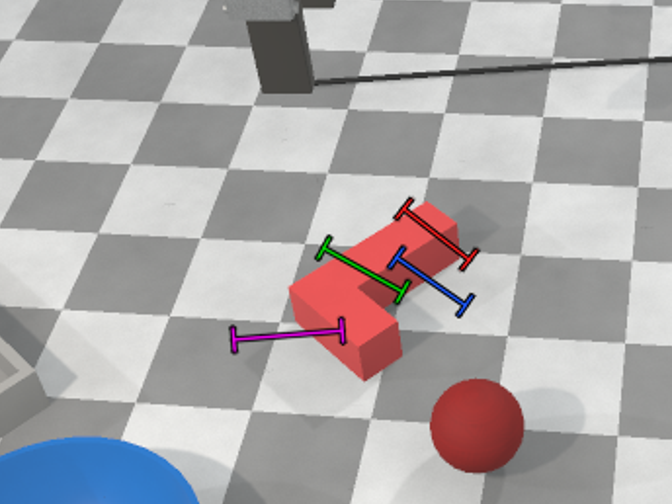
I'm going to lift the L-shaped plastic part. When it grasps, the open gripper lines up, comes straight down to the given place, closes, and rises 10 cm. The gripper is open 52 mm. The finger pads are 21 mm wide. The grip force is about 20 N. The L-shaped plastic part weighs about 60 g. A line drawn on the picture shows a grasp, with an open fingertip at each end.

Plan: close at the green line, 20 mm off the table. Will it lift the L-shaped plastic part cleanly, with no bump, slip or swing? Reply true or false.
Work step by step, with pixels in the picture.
Open fingertips: (323, 248) and (402, 291)
Way in: clear.
The fingers overlap it by 5 mm from their tips.
Width at the pads: 26 mm
Once gripped, the pads press on it head-on.
Weight: about 60 g
Center of mass: (372, 288), 7 mm horizontally from the middle of where it's gripped
The pads can hold that.
Answer: true
